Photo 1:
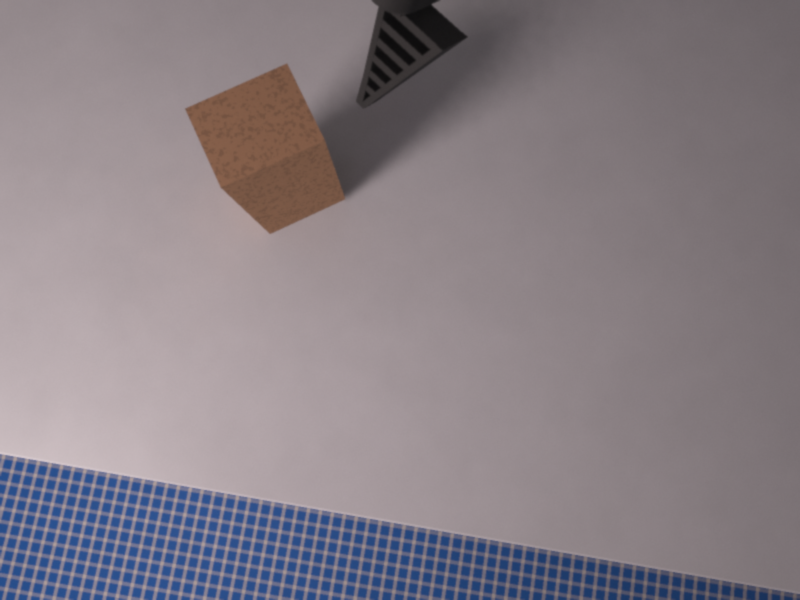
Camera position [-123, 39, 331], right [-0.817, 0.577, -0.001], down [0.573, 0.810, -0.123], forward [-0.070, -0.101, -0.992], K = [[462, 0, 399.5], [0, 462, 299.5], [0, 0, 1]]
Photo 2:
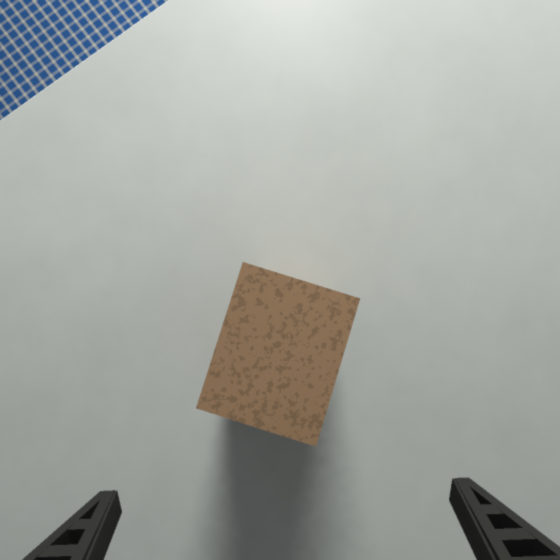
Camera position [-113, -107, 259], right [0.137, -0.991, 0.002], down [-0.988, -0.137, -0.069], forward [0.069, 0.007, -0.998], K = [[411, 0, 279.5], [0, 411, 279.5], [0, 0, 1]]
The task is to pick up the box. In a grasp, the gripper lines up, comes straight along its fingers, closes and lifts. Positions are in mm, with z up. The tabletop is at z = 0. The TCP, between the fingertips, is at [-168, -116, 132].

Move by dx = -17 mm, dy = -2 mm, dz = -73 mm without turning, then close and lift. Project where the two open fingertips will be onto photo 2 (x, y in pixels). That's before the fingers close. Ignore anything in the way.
[177, 466] and [386, 459]

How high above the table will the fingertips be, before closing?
60 mm

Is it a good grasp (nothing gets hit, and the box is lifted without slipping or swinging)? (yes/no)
no
